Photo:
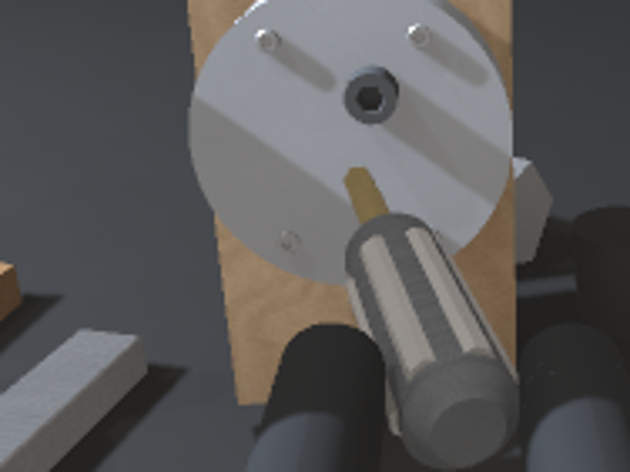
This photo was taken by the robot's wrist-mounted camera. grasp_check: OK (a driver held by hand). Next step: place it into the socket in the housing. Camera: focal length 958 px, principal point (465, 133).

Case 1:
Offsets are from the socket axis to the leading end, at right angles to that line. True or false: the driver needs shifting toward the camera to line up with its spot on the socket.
True

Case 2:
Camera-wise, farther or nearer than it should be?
Farther

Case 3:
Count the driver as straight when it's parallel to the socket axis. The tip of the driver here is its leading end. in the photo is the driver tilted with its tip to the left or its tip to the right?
left

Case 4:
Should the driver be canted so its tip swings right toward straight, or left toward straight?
Right

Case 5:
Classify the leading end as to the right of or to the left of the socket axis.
right

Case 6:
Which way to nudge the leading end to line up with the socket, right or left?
left

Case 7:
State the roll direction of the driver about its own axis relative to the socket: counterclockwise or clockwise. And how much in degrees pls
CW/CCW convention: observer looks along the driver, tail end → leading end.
Hard to tell from this view: probably between 10° clockwise and 23° counterclockwise. I'd look again from closer, or from another side.

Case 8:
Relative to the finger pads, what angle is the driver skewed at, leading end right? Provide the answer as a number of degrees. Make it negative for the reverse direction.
-15

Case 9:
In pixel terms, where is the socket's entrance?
(370, 99)

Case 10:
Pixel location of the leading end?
(357, 178)

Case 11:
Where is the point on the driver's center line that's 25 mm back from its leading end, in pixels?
(381, 233)

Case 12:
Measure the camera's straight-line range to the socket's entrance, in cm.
21.6 cm

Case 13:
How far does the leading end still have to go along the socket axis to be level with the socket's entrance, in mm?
35 mm

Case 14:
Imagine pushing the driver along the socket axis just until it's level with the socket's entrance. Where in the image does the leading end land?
(372, 121)

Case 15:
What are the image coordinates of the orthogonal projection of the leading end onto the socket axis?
(355, 153)
